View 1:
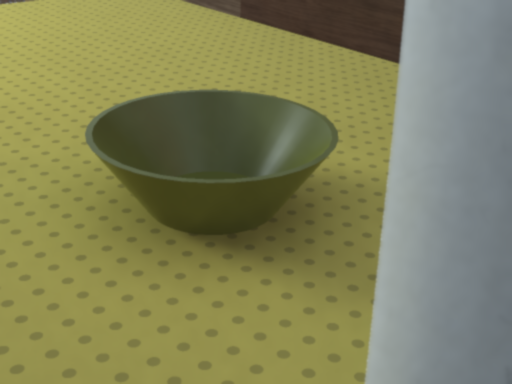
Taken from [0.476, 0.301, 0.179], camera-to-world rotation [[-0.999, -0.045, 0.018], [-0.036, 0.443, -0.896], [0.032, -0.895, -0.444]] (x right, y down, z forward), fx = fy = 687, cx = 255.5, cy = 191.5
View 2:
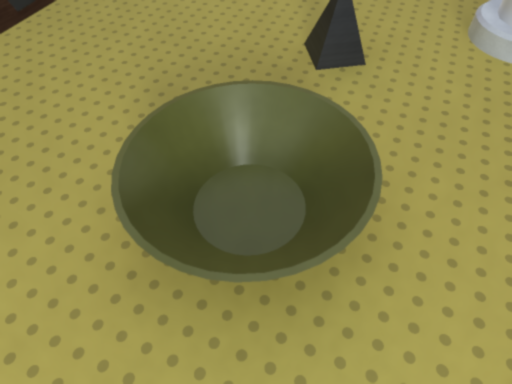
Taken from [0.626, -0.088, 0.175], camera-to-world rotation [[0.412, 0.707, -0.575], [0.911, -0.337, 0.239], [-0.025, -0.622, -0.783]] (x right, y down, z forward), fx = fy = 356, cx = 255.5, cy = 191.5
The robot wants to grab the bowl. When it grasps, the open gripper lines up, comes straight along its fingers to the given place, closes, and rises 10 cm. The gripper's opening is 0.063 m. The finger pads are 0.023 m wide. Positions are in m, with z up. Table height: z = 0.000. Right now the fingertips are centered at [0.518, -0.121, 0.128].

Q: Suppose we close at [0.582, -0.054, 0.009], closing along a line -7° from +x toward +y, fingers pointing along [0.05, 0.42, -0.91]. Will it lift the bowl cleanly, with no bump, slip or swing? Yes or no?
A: No
